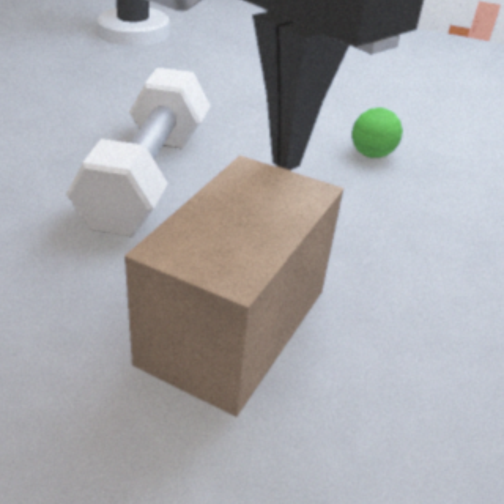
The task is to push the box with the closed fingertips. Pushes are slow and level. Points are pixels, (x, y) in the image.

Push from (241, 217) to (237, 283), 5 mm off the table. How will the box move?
It slides along with almost no turn.
